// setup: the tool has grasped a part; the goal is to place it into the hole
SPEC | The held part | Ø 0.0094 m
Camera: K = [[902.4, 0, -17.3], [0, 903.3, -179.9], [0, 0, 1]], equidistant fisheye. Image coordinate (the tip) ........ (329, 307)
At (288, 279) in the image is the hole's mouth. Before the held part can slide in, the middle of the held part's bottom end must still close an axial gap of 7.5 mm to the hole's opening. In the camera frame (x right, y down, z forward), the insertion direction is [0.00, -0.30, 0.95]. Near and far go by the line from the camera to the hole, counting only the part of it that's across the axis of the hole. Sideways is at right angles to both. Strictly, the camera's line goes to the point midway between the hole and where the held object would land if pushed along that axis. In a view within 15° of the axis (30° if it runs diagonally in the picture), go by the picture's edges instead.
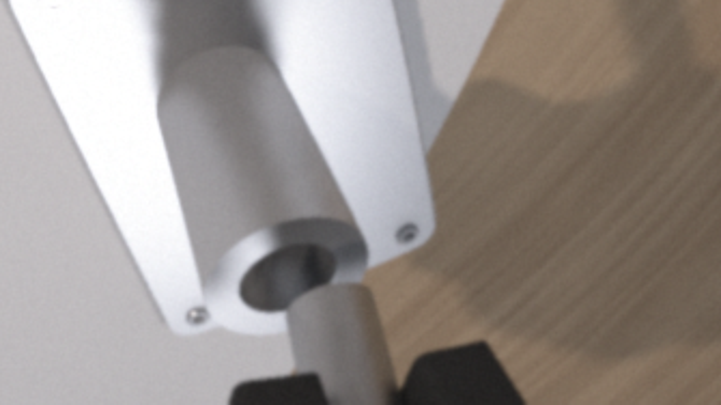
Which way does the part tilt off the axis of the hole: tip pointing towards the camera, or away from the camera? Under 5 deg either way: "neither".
Towards
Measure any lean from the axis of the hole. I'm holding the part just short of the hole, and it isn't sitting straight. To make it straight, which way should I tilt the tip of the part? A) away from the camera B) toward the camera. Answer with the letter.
A
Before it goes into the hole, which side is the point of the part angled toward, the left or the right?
It's angled toward the right.
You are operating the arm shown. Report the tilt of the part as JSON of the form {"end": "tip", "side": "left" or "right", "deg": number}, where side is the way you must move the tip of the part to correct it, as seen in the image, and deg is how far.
{"end": "tip", "side": "left", "deg": 6}
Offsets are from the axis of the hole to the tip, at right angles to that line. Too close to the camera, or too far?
Too close.
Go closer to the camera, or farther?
Farther.
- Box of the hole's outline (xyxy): [238, 243, 336, 313]
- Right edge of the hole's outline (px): (335, 259)
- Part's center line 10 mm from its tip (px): (349, 389)
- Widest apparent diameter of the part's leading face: 91 px
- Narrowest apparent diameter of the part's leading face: 43 px
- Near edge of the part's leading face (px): (321, 286)
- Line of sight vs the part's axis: 60 deg
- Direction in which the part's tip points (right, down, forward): [0.05, -0.44, 0.90]
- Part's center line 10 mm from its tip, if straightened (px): (358, 380)
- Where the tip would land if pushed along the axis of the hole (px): (309, 258)
